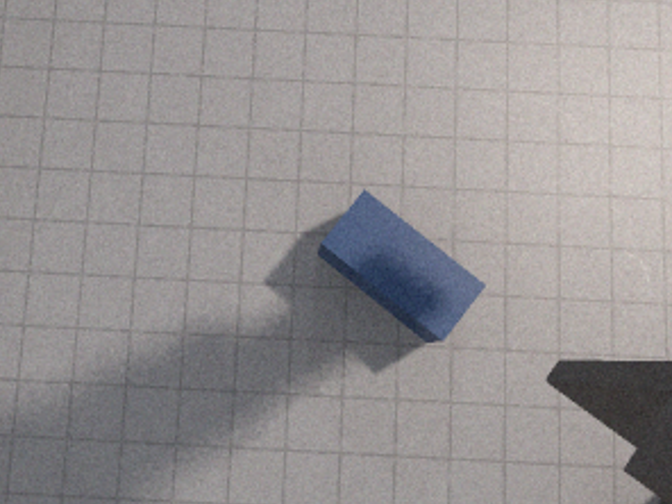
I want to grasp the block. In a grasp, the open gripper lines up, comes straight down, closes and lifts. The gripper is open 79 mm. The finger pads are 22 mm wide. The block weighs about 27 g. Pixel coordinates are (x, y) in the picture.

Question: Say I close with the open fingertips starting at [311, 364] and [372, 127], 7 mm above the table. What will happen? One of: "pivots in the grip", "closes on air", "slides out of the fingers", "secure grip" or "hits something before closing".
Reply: secure grip
